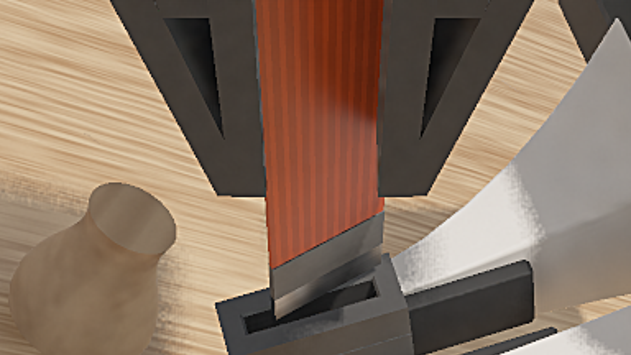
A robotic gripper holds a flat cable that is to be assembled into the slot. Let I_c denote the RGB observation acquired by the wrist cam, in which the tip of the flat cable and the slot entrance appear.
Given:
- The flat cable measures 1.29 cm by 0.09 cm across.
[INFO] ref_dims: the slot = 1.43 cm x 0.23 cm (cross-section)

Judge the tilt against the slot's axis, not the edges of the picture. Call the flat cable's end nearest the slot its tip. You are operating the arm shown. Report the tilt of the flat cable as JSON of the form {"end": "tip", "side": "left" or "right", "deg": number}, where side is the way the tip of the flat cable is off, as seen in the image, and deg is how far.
{"end": "tip", "side": "left", "deg": 6}
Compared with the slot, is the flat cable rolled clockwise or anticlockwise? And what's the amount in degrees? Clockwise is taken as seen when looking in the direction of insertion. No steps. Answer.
17° anticlockwise
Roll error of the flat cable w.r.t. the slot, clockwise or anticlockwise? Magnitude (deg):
17° anticlockwise
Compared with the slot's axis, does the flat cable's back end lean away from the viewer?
No
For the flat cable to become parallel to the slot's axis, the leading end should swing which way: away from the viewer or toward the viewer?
Toward
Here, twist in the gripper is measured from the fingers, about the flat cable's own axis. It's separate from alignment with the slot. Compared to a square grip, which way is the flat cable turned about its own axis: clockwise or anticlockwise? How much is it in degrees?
32° anticlockwise
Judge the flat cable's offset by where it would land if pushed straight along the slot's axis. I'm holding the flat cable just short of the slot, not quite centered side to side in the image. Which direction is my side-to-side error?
Rightward.
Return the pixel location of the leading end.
(326, 288)
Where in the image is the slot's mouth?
(309, 305)
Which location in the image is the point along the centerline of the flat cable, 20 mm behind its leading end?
(327, 179)
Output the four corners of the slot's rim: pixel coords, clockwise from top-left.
(242, 315), (371, 278), (377, 294), (247, 332)
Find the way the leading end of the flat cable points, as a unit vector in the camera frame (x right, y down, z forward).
[0.00, 0.38, 0.92]
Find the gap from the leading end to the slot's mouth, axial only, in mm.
2
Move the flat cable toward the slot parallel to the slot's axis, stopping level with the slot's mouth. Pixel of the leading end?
(329, 299)
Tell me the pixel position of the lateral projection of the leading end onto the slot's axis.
(307, 294)
